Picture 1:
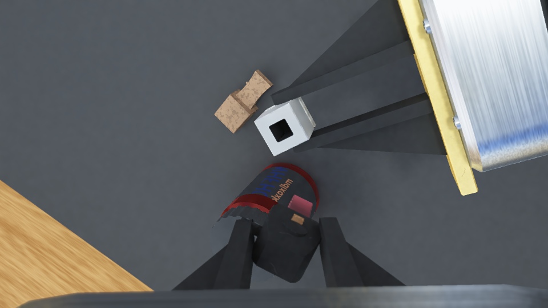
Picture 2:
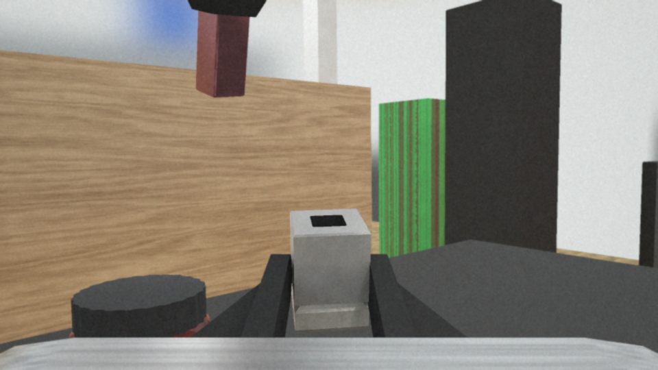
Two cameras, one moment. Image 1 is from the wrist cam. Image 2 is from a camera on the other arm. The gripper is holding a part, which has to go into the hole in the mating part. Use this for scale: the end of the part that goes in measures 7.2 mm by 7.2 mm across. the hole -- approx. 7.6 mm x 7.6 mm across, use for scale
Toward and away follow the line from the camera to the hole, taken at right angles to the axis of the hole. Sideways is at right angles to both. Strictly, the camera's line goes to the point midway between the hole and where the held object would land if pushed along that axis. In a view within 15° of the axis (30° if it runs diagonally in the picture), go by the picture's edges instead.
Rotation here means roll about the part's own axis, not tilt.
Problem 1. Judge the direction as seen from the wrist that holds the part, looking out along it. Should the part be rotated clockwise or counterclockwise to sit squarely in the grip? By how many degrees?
Counterclockwise, 26.2 degrees
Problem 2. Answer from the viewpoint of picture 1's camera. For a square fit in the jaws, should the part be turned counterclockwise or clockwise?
Counterclockwise
